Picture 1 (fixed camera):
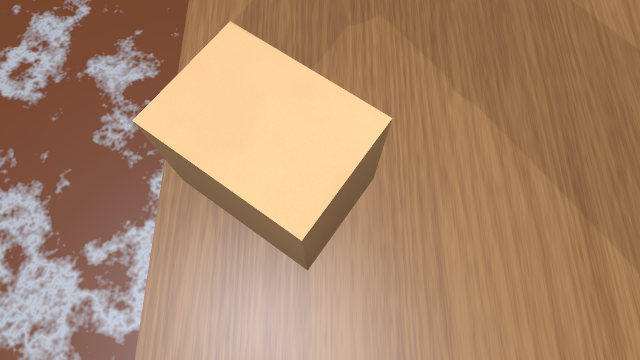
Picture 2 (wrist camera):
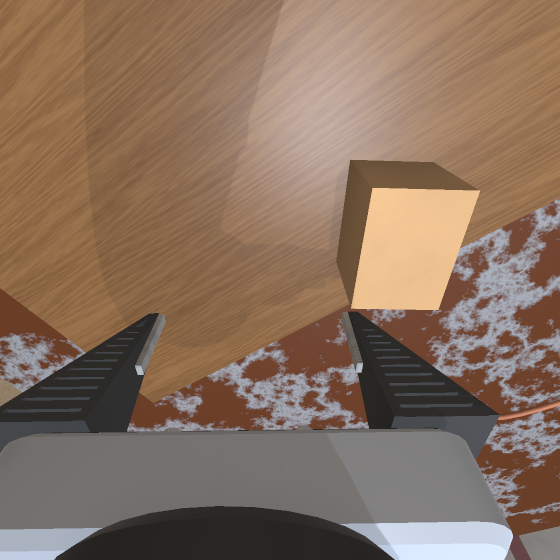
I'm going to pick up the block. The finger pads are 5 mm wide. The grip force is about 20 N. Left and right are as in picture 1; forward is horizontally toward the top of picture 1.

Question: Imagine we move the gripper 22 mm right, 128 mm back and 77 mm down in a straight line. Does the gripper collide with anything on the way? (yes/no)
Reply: no
